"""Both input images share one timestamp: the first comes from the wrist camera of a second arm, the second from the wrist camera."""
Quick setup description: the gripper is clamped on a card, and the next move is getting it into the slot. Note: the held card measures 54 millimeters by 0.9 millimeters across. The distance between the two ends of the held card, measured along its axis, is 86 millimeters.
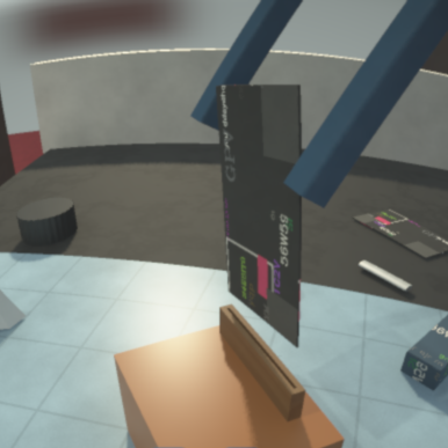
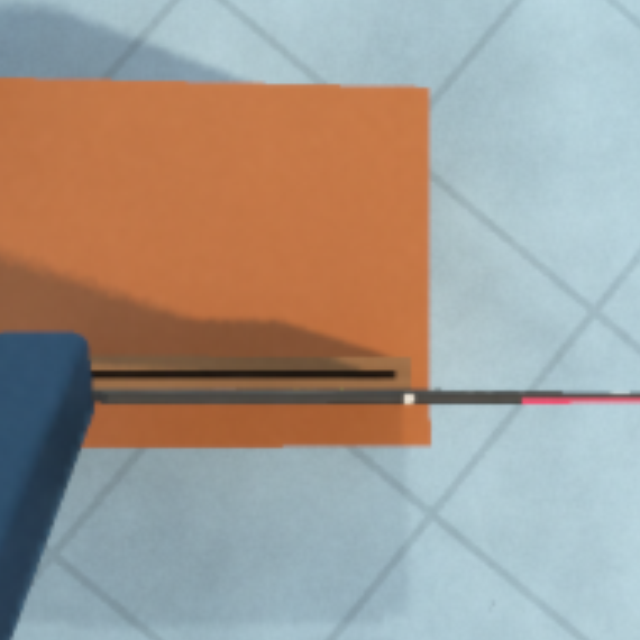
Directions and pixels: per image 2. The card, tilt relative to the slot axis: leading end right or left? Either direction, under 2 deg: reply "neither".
Left
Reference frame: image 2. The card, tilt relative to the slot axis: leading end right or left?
Left
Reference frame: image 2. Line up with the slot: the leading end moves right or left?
Left
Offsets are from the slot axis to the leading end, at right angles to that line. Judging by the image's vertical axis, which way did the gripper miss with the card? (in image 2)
Down
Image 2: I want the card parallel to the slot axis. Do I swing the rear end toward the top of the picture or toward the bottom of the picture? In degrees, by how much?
0 deg
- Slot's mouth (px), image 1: (258, 344)
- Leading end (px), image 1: (259, 316)
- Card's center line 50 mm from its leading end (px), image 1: (256, 187)
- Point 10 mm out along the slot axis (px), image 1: (260, 322)
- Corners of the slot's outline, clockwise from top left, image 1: (227, 309), (230, 308), (295, 385), (292, 387)
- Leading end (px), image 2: (258, 392)
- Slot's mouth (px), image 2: (223, 374)
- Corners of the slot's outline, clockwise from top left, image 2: (53, 370), (390, 370), (390, 379), (53, 378)
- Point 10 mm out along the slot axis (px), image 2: (222, 373)
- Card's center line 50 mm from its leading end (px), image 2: (329, 395)
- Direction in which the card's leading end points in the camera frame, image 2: [-0.24, 0.06, 0.97]
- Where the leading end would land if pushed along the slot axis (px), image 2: (257, 392)
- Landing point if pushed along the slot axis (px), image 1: (258, 334)
